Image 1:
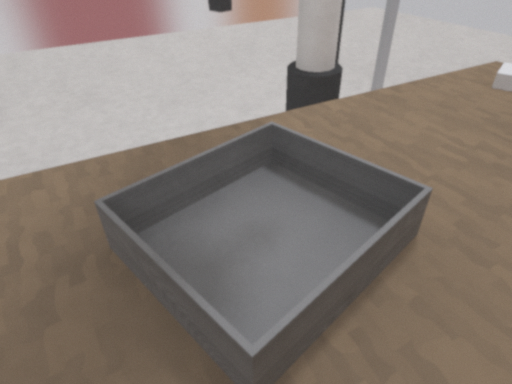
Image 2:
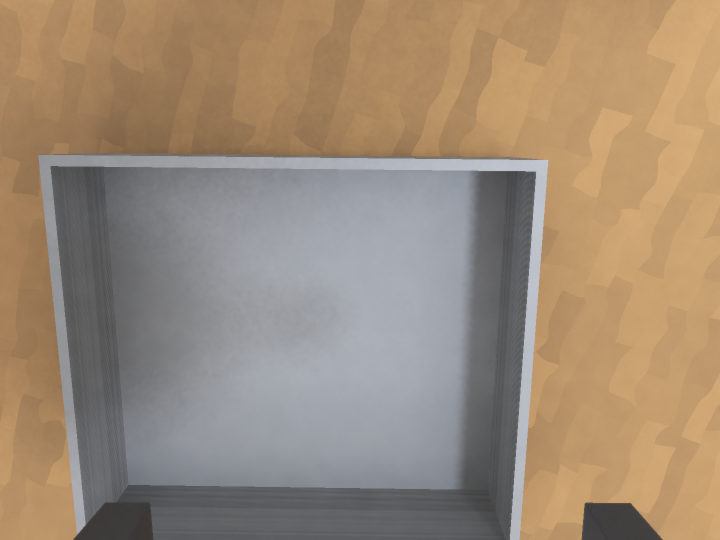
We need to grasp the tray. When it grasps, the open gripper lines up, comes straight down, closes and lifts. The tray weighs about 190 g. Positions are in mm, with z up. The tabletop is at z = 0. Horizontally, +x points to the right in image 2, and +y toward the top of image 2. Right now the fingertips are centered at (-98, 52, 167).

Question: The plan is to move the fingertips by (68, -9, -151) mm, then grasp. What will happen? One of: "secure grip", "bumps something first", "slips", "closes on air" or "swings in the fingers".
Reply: secure grip

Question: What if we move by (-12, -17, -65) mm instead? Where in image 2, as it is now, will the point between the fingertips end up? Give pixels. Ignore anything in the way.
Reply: (324, 437)

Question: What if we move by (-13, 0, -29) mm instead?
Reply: (309, 444)

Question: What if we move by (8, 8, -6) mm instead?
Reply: (411, 468)

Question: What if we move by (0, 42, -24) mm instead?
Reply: (366, 273)
